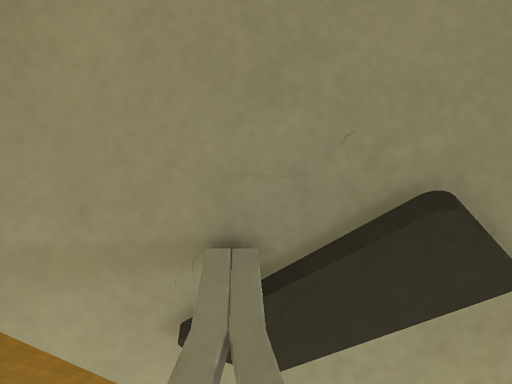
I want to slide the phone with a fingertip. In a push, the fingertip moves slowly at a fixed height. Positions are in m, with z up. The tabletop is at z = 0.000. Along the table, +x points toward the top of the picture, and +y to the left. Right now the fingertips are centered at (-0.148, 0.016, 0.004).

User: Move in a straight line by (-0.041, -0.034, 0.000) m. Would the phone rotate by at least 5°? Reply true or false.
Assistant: true

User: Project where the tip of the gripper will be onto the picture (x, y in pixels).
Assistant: (310, 311)

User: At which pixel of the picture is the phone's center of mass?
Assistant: (328, 309)
